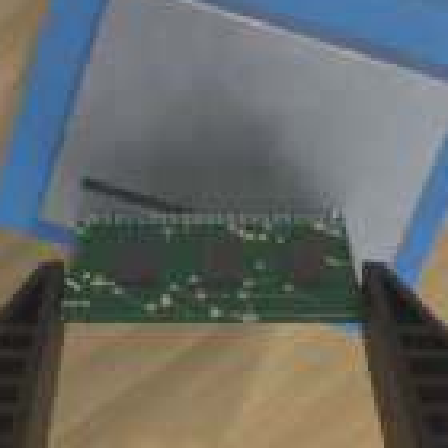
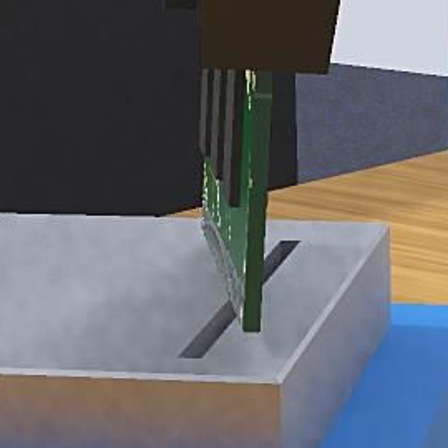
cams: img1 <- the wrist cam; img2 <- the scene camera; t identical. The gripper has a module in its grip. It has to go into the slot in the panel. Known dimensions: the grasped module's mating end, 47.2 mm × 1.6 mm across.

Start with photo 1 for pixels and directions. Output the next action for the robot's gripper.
Swing the module's tail end 4.7 degrees closer to the camera, pivoting on its leading end. Twist it 18.0 degrees clockwise, as seen from its tail end. Move the module 2 mm farther from the camera. Then guide it straight in.
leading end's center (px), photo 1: (210, 216)
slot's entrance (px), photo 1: (208, 221)
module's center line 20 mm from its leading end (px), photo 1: (212, 279)
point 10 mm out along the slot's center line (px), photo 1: (207, 246)
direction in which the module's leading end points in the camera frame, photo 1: [0.00, -0.39, 0.92]
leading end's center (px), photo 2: (227, 276)
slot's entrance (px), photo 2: (245, 293)
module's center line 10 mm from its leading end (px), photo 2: (232, 177)
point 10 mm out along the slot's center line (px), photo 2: (241, 195)
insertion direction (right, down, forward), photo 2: [0.01, 0.92, 0.40]
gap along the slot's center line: 2 mm
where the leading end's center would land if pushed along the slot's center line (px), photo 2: (228, 293)
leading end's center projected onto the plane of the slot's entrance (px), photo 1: (210, 212)
